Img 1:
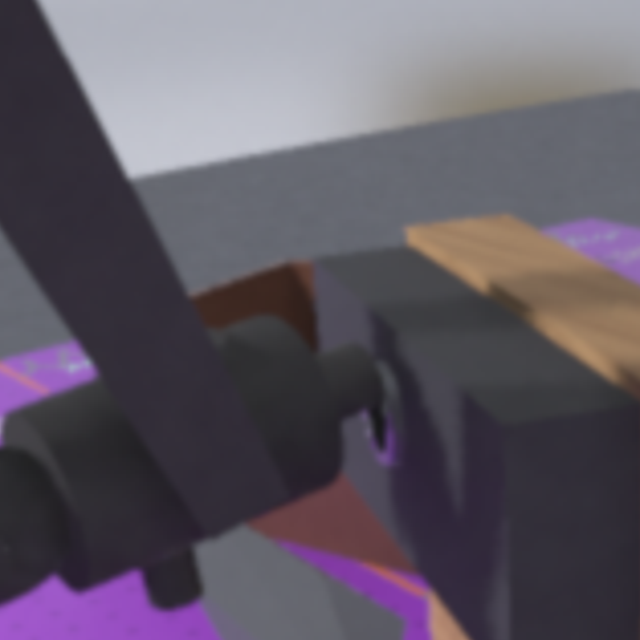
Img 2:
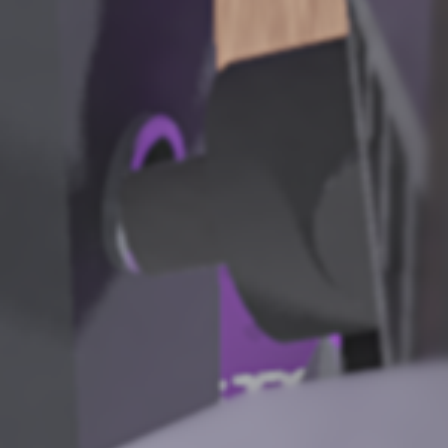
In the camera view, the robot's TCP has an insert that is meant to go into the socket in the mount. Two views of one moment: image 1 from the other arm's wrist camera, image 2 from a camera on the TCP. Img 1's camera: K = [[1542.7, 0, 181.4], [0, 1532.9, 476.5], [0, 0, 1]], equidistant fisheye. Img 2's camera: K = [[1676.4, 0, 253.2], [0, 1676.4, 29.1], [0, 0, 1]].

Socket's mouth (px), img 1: [376, 415]
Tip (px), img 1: [362, 374]
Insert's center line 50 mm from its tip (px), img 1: [45, 502]
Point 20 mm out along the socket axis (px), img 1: [240, 436]
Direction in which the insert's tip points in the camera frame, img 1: [0.86, -0.36, 0.35]
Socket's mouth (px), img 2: [154, 194]
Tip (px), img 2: [142, 223]
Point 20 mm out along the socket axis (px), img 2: [354, 228]
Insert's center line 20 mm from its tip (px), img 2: [347, 183]
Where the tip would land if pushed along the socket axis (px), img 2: [125, 220]
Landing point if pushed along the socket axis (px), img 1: [374, 372]
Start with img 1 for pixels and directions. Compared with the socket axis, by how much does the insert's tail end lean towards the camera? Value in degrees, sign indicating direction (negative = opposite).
15
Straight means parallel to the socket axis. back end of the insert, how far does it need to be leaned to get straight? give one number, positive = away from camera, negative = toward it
+15°
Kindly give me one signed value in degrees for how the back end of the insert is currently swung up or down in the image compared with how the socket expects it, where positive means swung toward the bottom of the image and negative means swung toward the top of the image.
+12°
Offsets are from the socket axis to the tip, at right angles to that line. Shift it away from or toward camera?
Away
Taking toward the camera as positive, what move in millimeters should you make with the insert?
-3 mm
